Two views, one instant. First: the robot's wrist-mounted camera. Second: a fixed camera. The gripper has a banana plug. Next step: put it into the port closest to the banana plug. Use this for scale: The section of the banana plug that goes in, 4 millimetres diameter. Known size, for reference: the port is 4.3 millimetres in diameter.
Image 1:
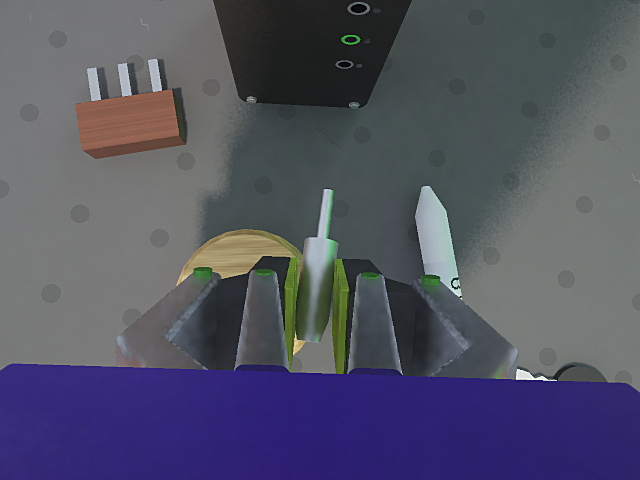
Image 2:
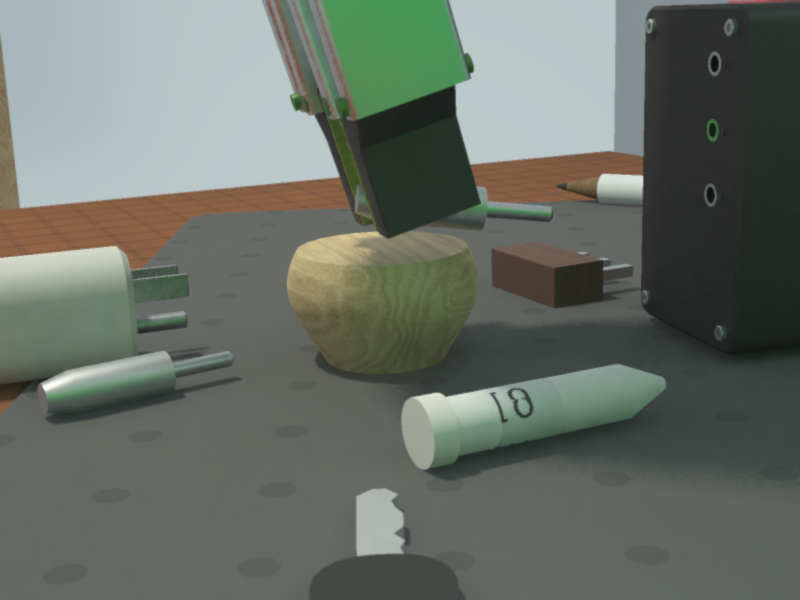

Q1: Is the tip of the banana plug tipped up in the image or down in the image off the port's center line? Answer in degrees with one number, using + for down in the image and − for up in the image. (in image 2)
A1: 9.0
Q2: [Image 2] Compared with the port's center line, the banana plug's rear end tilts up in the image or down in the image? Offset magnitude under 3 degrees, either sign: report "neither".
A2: up
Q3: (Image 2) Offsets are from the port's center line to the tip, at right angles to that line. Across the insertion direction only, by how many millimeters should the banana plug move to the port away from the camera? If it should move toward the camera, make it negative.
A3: -4.2 mm
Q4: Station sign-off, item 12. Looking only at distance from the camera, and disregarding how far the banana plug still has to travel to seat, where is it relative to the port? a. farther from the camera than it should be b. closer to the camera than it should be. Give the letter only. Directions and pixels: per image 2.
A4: a
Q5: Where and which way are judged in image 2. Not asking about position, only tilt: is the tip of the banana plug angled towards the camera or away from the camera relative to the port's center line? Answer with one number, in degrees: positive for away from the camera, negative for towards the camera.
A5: -4.7
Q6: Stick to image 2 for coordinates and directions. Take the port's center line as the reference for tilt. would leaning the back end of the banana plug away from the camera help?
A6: no
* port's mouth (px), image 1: (344, 64)
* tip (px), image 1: (328, 189)
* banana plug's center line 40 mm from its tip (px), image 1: (312, 310)
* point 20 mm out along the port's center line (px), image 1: (342, 122)
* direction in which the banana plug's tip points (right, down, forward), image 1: [0.13, -0.96, 0.24]
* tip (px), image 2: (551, 214)
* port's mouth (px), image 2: (710, 195)
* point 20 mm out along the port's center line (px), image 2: (639, 200)
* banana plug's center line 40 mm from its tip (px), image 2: (395, 201)
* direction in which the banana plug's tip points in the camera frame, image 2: [0.98, 0.06, 0.18]
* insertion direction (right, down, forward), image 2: [0.96, -0.09, 0.25]
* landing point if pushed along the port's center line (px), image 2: (702, 202)
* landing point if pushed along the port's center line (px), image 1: (332, 66)
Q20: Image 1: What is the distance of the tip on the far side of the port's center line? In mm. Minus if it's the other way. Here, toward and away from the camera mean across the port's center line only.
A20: 2.1
